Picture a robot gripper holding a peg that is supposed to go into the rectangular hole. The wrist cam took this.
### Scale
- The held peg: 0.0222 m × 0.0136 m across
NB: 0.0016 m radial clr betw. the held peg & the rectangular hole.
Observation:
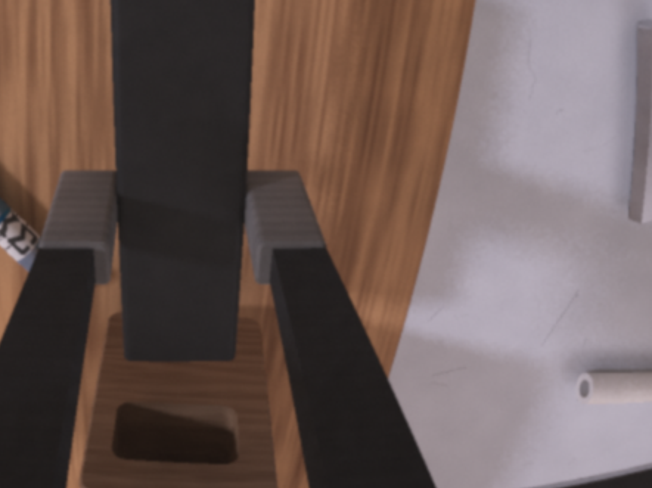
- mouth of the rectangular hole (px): (176, 432)
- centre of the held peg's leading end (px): (179, 339)
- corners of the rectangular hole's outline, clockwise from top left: (118, 400), (236, 406), (239, 464), (109, 458)
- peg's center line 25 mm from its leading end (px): (180, 235)
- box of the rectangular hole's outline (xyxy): [109, 400, 239, 464]
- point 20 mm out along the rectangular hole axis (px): (180, 359)
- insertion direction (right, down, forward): [-0.03, 0.90, 0.43]
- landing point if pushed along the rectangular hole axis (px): (176, 391)
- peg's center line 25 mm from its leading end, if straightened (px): (185, 234)
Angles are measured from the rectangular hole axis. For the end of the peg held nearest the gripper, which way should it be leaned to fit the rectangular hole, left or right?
right
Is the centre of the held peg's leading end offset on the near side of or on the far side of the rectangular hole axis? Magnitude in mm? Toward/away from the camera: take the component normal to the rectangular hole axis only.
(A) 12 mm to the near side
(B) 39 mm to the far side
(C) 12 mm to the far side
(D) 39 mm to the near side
C
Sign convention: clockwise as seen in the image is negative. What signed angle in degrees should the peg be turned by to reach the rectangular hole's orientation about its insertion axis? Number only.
-2
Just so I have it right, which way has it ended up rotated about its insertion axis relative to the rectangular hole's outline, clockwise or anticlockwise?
Anticlockwise
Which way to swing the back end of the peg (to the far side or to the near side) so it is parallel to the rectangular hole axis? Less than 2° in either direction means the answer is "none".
none
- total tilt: 2°
